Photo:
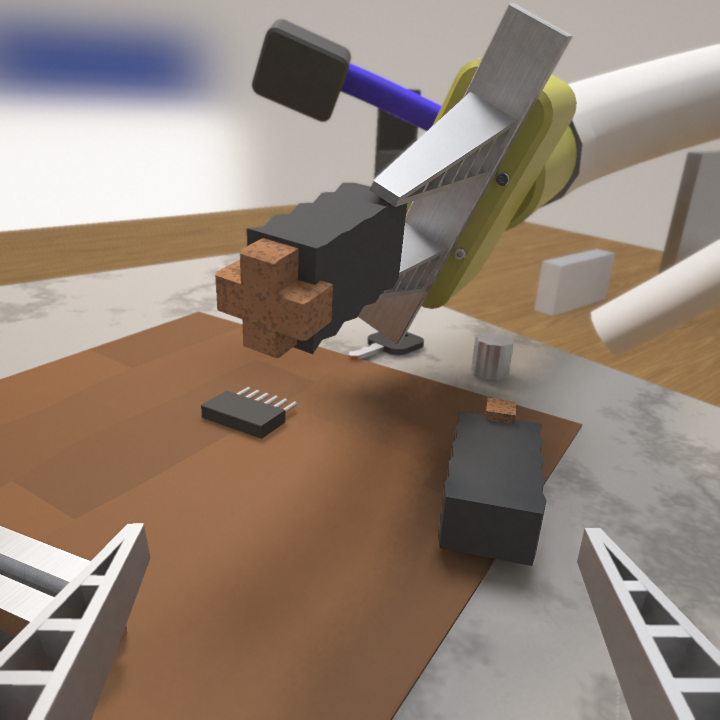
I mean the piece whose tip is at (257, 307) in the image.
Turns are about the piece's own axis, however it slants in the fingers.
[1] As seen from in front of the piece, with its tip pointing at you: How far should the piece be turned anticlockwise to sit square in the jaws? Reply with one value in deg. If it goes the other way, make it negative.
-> -18.8

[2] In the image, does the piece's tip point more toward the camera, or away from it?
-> Toward

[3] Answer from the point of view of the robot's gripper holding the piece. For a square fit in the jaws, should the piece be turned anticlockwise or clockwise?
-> Anticlockwise

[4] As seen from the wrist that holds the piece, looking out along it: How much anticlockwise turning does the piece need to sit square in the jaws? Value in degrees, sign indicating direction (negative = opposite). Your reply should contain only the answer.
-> 18.8
